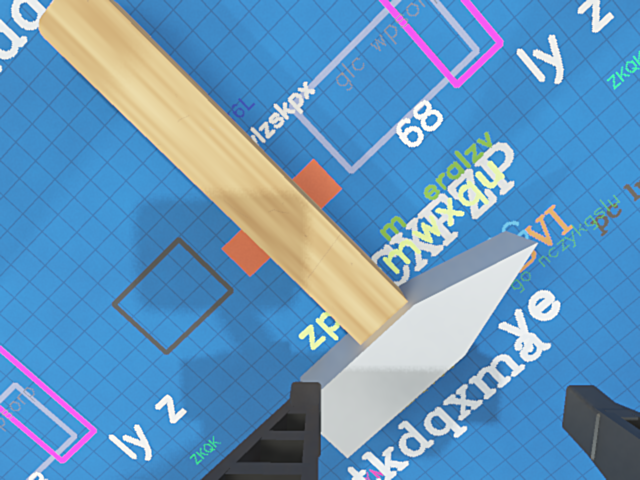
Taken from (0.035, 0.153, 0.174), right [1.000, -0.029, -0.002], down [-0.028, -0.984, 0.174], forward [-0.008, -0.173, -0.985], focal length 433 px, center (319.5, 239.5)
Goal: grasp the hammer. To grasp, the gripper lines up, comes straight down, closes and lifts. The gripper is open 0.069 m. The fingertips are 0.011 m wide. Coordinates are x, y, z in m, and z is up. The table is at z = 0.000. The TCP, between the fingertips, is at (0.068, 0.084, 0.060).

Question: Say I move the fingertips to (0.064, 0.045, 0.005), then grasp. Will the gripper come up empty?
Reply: Yes.

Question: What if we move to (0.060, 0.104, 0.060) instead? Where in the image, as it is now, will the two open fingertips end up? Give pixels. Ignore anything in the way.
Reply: (290, 336) and (539, 339)

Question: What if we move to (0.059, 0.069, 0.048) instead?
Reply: (294, 428) and (511, 430)
